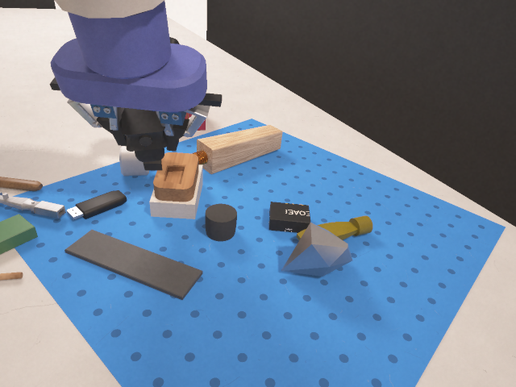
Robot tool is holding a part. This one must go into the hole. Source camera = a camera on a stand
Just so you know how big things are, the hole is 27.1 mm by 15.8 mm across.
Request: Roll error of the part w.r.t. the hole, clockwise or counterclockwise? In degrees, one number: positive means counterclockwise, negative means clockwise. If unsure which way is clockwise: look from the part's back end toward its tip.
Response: 14
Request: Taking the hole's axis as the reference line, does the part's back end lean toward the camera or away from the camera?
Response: Toward
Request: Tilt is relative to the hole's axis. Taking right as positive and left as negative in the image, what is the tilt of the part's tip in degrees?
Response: 4°
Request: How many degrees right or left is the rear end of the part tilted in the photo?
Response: 4° left.
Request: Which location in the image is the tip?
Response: (153, 161)
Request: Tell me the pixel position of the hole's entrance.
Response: (174, 173)
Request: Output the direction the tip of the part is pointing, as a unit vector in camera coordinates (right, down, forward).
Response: [-0.06, 0.63, 0.78]
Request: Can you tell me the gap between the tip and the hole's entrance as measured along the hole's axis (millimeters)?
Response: 12.5
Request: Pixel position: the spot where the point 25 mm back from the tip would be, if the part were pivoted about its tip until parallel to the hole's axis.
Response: (150, 138)
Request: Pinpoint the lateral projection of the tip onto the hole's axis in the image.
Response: (173, 162)
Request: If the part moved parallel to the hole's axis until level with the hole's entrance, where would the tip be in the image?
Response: (154, 172)
